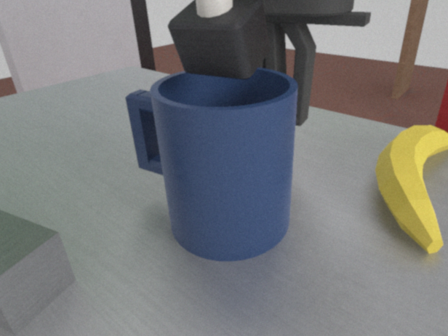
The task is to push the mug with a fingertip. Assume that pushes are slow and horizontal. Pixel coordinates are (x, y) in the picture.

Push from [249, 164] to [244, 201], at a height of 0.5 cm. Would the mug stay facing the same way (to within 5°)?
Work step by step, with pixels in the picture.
In the picture, it goes mostly down.
The center of mass is at [218, 163]. Projected to the push's height, it's at [221, 206].
The push's line passes right of the center of mass.
Pushing down, right of the center of mass, turns it clockwise.
Answer: No.
